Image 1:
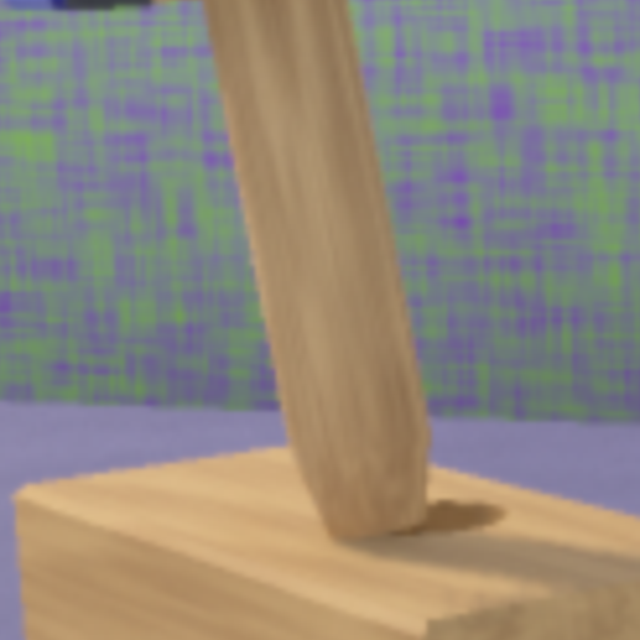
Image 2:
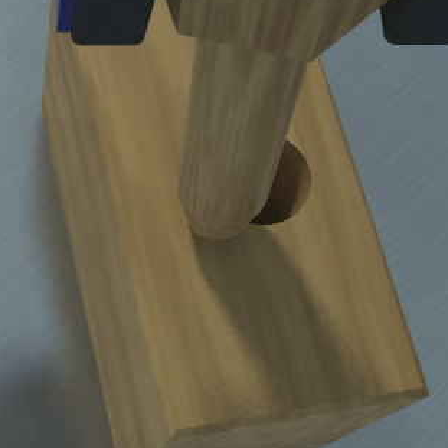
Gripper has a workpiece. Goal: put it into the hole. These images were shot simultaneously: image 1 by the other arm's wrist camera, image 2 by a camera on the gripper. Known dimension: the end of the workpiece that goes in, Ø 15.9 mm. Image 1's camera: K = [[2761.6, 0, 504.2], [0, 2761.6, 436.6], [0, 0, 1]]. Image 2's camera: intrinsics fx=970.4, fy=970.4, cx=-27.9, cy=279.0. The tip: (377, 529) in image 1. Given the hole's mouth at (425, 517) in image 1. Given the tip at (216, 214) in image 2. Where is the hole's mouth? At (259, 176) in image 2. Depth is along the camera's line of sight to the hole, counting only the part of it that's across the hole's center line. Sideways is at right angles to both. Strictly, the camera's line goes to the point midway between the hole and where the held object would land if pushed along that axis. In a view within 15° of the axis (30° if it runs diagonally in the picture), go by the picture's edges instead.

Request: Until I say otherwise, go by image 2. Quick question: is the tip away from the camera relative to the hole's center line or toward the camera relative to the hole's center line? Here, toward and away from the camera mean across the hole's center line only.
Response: toward
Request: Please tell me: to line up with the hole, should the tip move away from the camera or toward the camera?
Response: away
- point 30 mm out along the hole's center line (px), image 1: (412, 259)
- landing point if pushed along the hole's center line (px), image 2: (215, 216)
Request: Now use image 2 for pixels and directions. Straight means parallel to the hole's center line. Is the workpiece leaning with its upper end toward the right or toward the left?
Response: Its upper end is leaning toward the left.
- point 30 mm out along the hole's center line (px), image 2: (308, 97)
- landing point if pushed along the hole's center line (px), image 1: (378, 538)
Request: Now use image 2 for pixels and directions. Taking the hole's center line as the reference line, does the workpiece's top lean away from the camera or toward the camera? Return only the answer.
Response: away
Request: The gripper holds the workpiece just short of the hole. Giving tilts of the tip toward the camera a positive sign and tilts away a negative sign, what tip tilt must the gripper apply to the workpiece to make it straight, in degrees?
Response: -4°
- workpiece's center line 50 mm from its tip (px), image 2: (255, 31)
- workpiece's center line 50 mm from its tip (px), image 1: (292, 88)
